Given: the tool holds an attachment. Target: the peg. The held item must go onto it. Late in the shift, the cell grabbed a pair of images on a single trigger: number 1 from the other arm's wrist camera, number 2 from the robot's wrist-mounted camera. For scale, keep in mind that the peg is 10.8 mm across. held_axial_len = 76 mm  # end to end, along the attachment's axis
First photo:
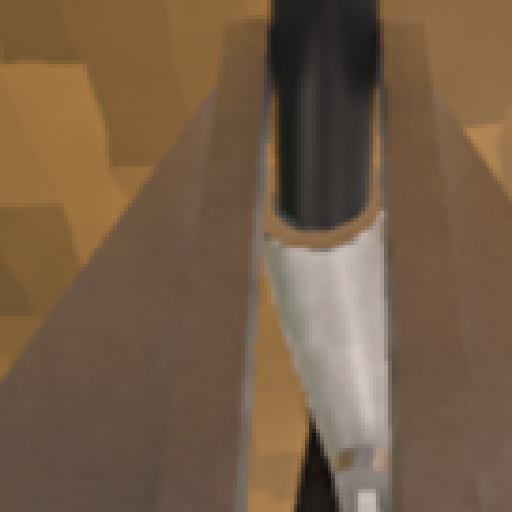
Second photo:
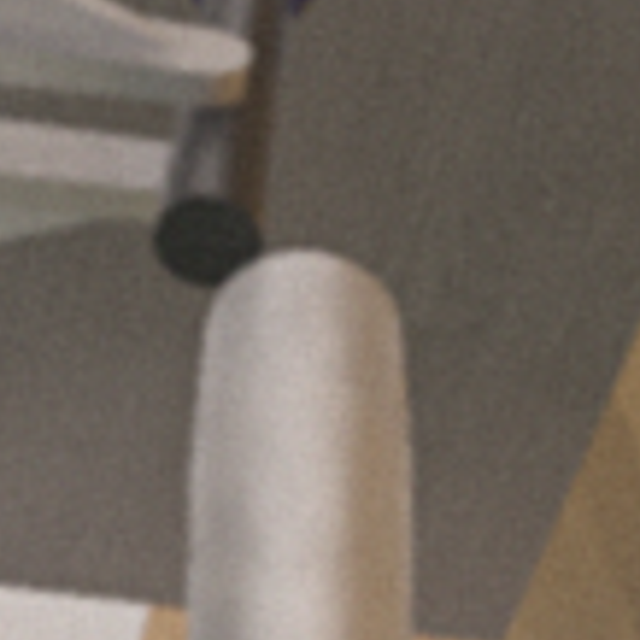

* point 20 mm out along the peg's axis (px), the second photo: (186,366)
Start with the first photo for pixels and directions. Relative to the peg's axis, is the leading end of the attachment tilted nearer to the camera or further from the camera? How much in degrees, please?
nearer, 1°
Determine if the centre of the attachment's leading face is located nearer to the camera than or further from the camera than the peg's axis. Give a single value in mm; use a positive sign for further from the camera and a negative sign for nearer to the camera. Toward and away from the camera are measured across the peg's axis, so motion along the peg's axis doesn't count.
10
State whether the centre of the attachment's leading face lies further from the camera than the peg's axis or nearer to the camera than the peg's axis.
further
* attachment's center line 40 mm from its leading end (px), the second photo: (299,610)
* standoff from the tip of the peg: 12 mm
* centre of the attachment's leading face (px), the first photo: (318,196)
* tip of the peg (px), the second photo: (207,242)
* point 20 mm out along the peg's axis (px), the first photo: (322,295)
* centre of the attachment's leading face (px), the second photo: (303,338)
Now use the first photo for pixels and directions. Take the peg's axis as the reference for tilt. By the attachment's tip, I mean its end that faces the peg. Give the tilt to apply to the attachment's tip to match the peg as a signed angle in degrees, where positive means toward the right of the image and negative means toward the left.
+7°
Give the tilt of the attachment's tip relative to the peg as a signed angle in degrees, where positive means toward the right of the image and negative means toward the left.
-7°
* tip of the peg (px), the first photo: (323,190)
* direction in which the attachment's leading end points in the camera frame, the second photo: [0.02, -0.54, 0.84]
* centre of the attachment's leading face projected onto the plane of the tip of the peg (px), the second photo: (309,262)
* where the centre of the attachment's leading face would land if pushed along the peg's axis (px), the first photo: (318,127)
